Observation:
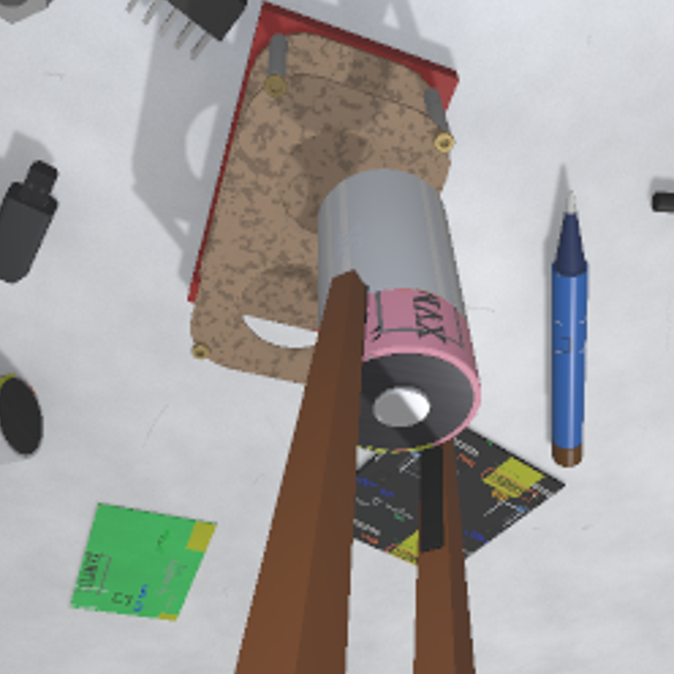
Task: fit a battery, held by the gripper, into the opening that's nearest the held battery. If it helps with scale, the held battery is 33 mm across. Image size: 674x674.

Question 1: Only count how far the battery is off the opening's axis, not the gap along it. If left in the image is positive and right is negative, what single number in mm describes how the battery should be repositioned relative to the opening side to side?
+11.0 mm
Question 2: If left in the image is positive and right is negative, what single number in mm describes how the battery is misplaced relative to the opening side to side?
-11.0 mm
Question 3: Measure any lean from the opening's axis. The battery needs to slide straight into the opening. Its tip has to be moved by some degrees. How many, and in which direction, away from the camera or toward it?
5.3 degrees, away from the camera.
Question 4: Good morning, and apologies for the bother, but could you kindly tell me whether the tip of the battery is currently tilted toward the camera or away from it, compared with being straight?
Toward
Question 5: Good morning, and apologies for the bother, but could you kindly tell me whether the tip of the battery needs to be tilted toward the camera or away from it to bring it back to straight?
Away
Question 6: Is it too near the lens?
Yes
